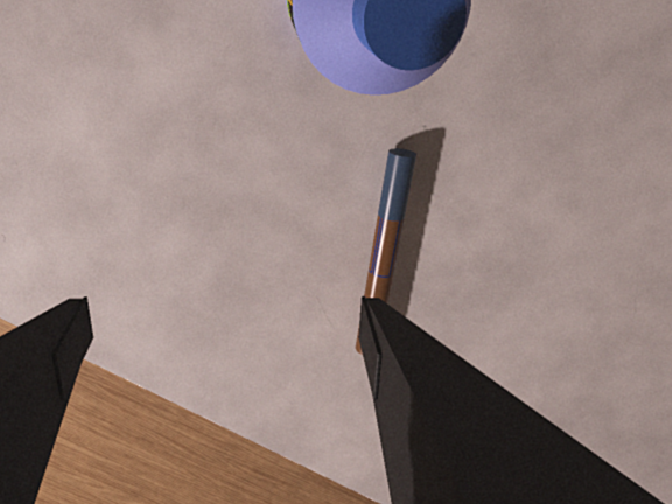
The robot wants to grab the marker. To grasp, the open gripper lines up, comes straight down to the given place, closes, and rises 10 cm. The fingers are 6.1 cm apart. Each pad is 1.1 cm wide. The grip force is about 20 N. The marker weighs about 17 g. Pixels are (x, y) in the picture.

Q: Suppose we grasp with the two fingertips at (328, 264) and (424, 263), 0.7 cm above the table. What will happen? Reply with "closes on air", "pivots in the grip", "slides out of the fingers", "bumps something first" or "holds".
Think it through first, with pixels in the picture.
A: Way in: clear.
The fingers overlap it by 0.9 cm from their tips.
Width at the pads: 1.6 cm
Once gripped, the pads press on it head-on.
Weight: about 17 g
Center of mass: (383, 258), 0.5 cm horizontally from the middle of where it's gripped
The pads can hold that.
Answer: holds
